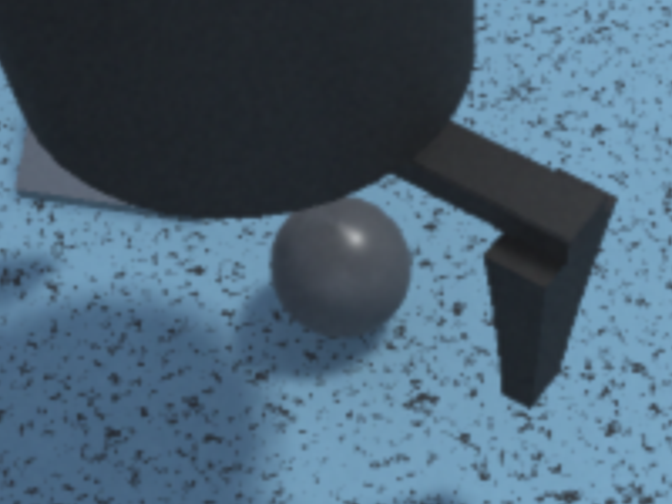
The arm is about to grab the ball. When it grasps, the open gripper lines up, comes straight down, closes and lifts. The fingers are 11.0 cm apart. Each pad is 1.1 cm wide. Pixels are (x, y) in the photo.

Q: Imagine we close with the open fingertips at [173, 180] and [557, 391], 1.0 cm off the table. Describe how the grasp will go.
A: It's held firmly, and lifts cleanly.
